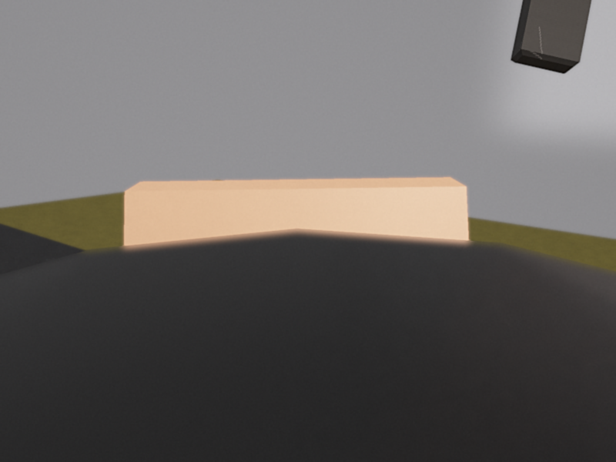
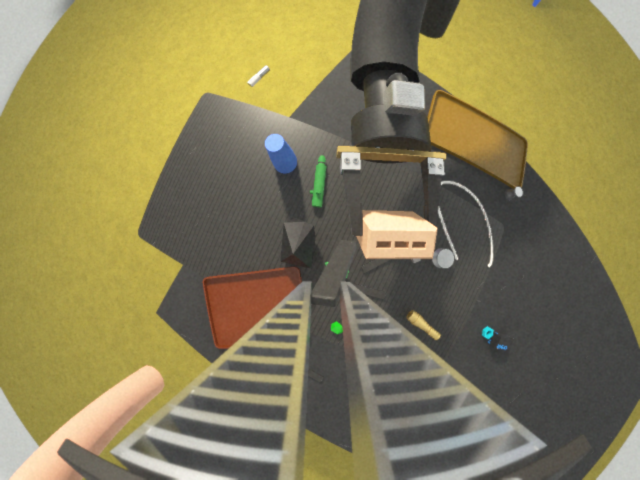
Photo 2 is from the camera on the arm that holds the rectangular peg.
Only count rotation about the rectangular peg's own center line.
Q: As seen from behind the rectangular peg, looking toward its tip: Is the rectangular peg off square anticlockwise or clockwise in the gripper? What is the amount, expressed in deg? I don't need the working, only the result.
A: 0.0°
